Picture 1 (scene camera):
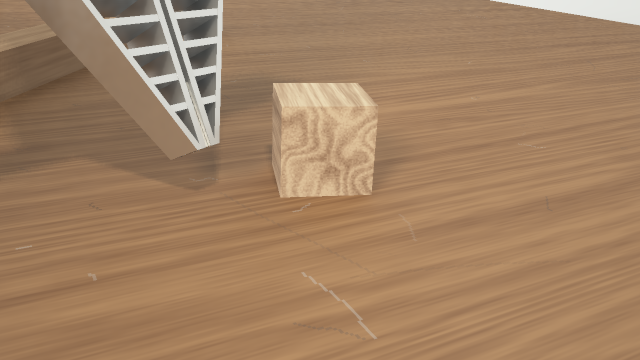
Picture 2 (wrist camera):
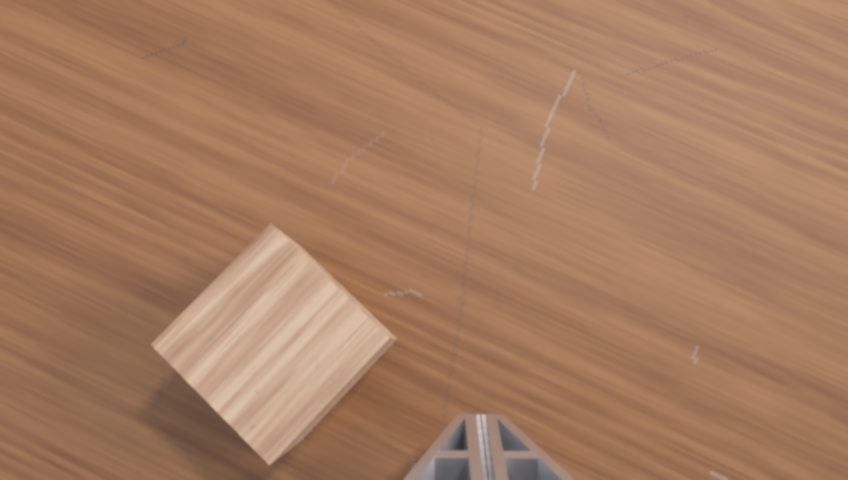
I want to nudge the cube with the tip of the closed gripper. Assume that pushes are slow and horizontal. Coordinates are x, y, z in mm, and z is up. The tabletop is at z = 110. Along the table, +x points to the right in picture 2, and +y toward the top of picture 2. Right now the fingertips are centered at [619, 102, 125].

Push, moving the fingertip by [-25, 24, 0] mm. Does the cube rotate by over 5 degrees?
Yes.
